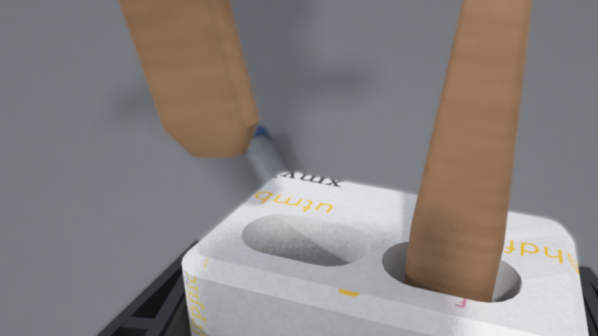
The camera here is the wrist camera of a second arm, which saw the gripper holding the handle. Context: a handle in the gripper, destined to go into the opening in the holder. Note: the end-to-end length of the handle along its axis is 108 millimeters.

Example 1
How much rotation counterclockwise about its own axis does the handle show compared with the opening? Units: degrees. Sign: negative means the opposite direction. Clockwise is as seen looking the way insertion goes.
-1
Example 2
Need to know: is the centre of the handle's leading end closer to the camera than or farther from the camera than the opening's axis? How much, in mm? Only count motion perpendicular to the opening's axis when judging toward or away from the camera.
4.5 mm closer
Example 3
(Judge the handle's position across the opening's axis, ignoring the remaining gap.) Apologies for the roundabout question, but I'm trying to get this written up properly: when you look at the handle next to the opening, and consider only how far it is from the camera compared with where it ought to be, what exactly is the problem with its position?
It's too close to the camera
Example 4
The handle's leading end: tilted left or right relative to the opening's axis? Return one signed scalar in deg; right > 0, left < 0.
+12
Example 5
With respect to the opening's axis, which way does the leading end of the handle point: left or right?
right
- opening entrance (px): x=305, y=238
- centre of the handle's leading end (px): x=219, y=151
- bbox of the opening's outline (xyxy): [241, 213, 369, 266]
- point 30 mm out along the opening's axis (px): x=306, y=47
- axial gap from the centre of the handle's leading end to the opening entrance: 16.9 mm
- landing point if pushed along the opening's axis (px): x=228, y=257
